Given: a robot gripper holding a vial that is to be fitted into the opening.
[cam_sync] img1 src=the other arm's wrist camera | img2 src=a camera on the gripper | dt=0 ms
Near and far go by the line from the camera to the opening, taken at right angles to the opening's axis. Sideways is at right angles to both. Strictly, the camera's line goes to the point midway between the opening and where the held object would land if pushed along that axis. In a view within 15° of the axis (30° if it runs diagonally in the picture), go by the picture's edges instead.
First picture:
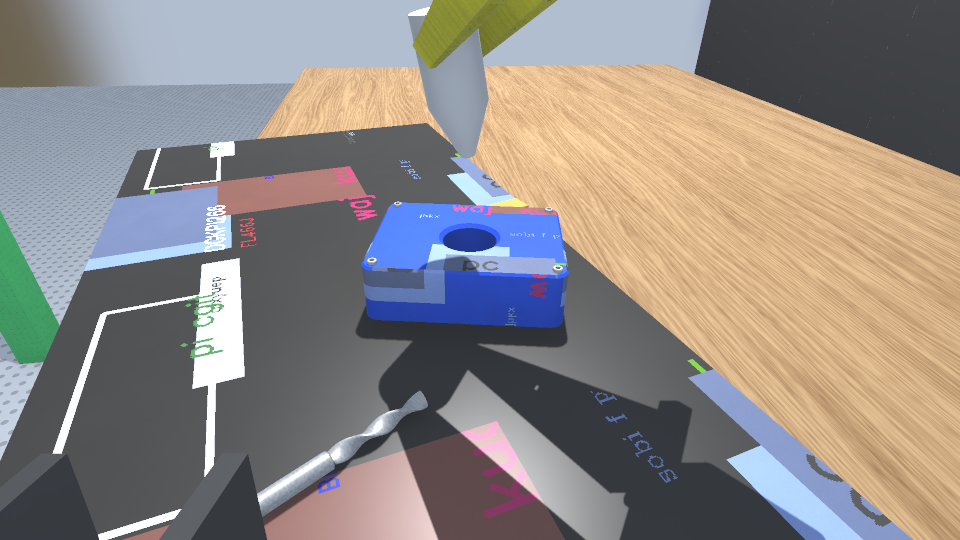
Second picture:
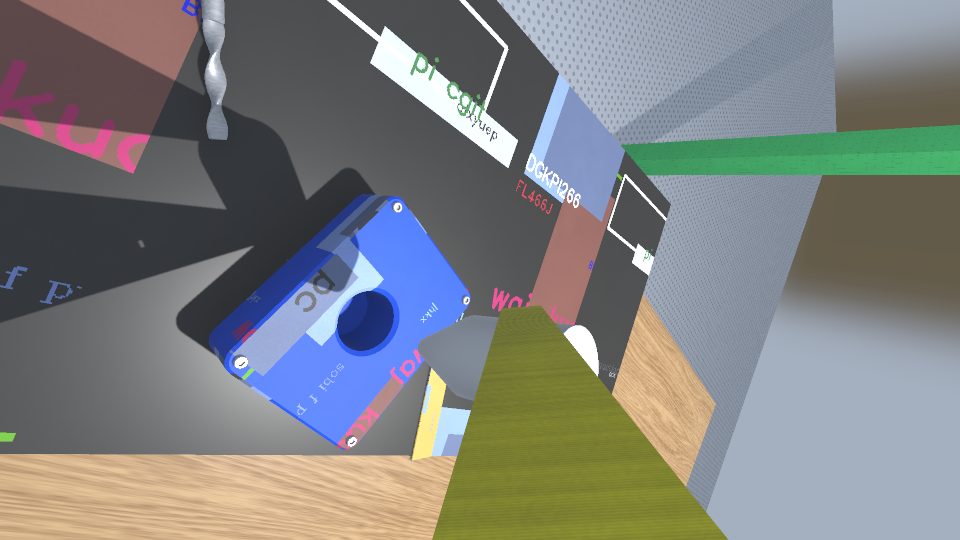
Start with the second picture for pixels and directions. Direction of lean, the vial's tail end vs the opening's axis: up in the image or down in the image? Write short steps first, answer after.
Tip at [424, 347]
20 mm back along its center line: [462, 354]
If it were straight, that would be at [458, 364]
The difference has a component of 10.8 px up in the image
At about 2.95 px/mm, that's 10.8 / 2.95 = 3.7 mm
Its tail end leans asin(3.7 / 20) = 11° that way, so its tip points down in the image
Answer: Up
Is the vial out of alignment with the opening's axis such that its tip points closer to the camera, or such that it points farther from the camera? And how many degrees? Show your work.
Tip at [424, 347]
20 mm back along its center line: [462, 354]
If it were straight, that would be at [458, 364]
The difference has a component of 0.0 px farther from the camera
At about 2.04 px/mm, that's 0.0 / 2.04 = 0.0 mm
Its tail end leans asin(0.0 / 20) = 0° that way
Answer: 0°
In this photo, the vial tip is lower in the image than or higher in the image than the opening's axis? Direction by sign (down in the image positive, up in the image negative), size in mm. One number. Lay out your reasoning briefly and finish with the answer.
Tip at [424, 347], opening at [368, 322]
Gap along the axis ≈ 44.8 mm
Pushed straight in, it lands at [368, 318]
Its miss has a component of 3.3 px up in the image
Scale that way ≈ 2.25 px/mm
Offset = 3.3 / 2.25 = 1.5 mm
Answer: -1.5
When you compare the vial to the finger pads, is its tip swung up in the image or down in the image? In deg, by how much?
Down, 12°
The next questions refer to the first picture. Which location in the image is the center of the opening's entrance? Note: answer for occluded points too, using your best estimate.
[469, 236]
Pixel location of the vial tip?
[468, 155]
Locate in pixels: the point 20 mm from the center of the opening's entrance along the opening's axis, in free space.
[470, 201]
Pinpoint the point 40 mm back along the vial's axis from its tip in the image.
[452, 68]
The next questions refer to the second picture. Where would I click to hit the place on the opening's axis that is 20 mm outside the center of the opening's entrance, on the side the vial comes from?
[391, 334]
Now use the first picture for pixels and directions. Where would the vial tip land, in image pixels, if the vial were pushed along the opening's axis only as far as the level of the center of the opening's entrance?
[467, 238]
